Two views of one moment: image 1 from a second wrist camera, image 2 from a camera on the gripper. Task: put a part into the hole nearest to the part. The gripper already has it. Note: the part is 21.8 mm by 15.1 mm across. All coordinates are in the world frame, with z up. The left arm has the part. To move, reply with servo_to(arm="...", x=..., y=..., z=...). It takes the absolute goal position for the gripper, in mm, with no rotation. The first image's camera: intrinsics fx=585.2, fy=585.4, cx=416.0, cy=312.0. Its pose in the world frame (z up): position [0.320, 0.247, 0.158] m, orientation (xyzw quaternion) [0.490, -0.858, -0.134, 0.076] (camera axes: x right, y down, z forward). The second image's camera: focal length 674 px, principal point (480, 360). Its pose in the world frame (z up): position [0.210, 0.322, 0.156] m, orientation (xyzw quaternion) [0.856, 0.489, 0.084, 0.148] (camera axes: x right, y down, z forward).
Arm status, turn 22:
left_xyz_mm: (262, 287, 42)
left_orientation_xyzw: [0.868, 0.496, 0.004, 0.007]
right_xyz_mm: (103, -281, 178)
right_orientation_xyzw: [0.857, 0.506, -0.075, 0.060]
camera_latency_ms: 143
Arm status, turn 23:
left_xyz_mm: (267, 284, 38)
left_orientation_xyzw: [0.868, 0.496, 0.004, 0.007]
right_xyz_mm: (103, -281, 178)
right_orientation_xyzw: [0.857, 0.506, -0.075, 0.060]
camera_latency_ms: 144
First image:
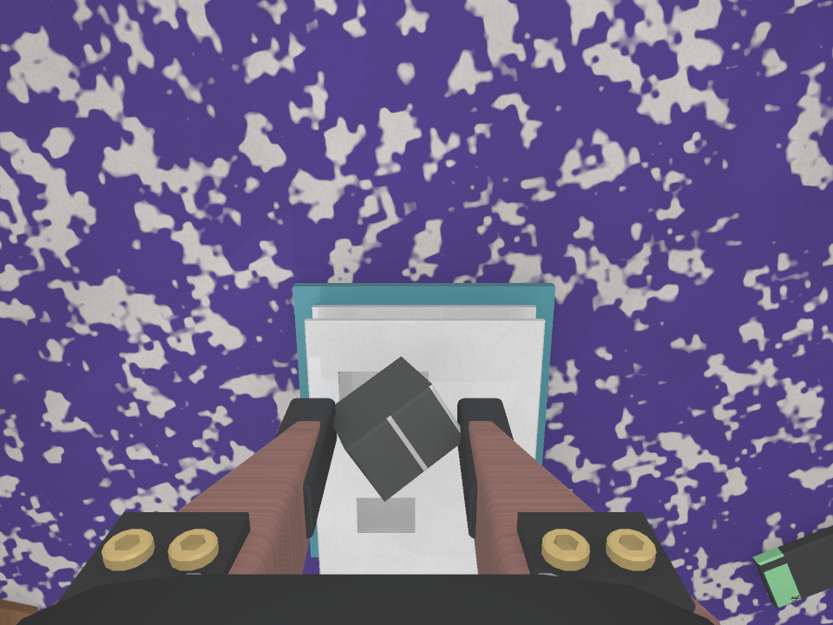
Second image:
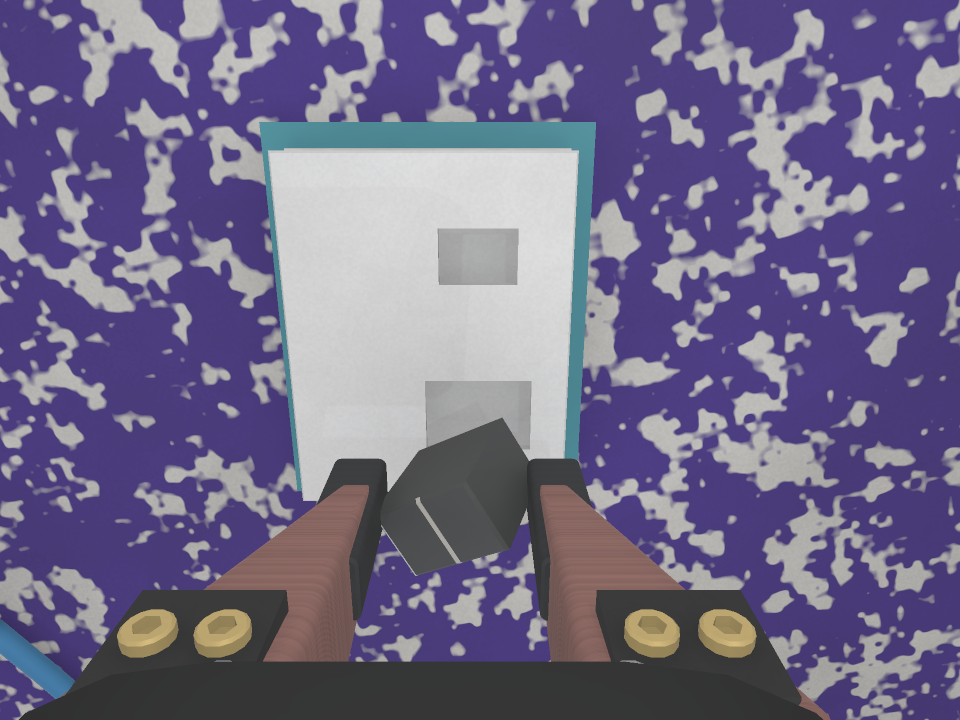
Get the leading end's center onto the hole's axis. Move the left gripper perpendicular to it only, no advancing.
servo_to(arm="left", x=263, y=286, z=38)

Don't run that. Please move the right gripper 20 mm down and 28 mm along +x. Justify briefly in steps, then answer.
Now at (103, -281, 178)
Move by (28, 0, -20)
x: 103 + 28 = 131
y: -281 + 0 = -281
z: 178 - 20 = 158
Answer: servo_to(arm="right", x=131, y=-281, z=158)
